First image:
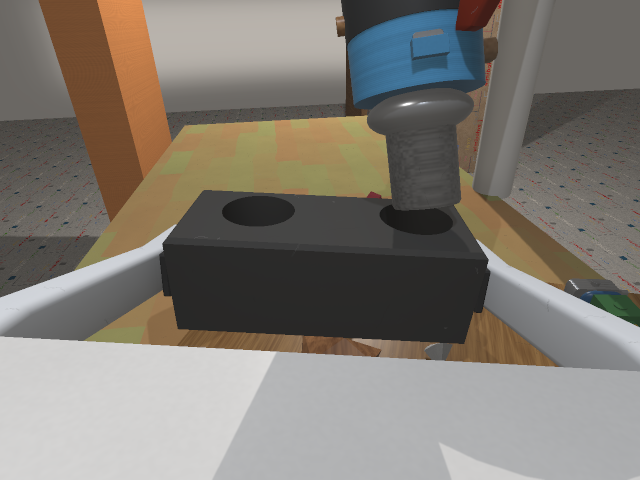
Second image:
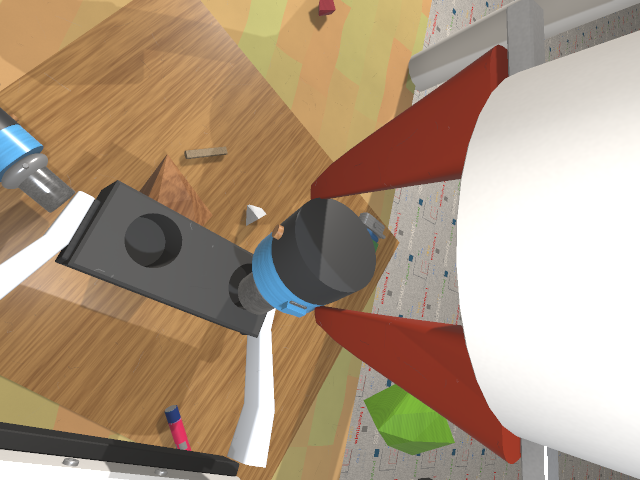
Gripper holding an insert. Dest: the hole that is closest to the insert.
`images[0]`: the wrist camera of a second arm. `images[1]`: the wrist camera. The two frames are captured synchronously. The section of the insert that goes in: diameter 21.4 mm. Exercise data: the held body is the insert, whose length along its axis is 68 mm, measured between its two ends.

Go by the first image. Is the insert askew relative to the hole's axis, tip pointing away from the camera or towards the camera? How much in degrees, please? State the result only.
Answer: 16° towards
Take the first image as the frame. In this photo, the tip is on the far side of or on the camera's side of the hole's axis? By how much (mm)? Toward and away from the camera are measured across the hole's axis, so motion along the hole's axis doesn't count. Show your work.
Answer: The first image: tip at (426, 205), hole at (415, 217)
The second image: tip at (256, 294), hole at (249, 286)
Let g be the gap along the axis, d the offset away from the first image's camera, and s the offset to the right in the first image
s ≈ 2.6 mm
In the first image it looks 4.5 mm out along the axis: 0.91 g + 0.42 d = 4.5
In the second image it looks 3.7 mm across the axis (down is positive): -0.86 d + 0.51 s = 3.7
Solving: g = 6.2 mm, d = -2.8 mm
Answer: 2.8 mm to the camera's side
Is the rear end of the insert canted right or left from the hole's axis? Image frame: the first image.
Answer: Left
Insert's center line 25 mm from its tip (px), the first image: (419, 125)
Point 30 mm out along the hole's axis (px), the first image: (431, 127)
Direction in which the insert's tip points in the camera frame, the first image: [0.13, 0.98, 0.17]
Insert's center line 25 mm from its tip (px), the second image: (281, 278)
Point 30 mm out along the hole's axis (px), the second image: (282, 290)
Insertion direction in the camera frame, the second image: [-0.66, 0.02, 0.75]
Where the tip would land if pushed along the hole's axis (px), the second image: (250, 293)
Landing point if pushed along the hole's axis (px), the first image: (423, 222)
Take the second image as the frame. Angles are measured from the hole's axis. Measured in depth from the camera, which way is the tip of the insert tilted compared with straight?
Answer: Away from the camera
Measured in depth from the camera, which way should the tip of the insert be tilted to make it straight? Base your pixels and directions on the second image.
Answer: Toward the camera
